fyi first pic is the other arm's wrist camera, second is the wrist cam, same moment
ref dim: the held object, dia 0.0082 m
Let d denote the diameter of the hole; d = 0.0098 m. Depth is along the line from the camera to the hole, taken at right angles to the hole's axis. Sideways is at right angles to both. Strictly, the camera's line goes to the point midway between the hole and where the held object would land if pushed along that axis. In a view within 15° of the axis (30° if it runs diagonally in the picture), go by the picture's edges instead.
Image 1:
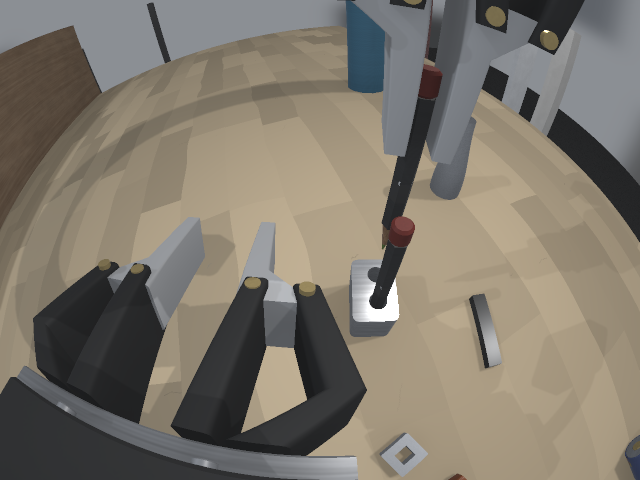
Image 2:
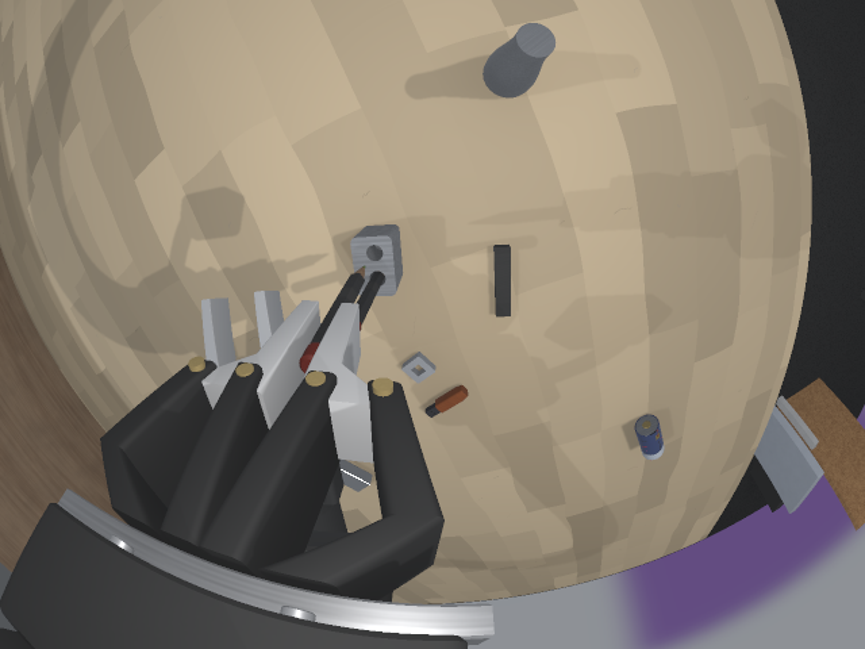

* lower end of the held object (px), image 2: (364, 266)
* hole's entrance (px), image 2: (374, 253)
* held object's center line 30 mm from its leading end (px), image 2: (351, 290)
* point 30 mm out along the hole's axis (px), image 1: (384, 243)
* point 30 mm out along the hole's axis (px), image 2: (361, 271)
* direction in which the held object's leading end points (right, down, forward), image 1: [0.04, 0.59, 0.80]
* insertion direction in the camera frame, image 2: [0.05, -0.49, 0.87]
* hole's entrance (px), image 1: (376, 274)
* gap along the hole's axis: 24.3 mm
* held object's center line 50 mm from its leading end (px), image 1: (406, 166)
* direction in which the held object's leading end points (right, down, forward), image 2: [0.01, -0.50, 0.87]
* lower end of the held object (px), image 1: (382, 248)
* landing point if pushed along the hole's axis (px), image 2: (374, 251)
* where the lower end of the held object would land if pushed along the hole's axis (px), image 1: (376, 273)
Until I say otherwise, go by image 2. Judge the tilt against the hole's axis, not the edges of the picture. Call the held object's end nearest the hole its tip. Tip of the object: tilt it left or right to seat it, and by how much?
Right by 2.5°
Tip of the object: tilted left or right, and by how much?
Left by 2.5°
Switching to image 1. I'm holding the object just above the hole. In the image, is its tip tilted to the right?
No
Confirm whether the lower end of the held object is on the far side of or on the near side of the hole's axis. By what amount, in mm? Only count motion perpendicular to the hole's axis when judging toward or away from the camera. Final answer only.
far side, 0.8 mm
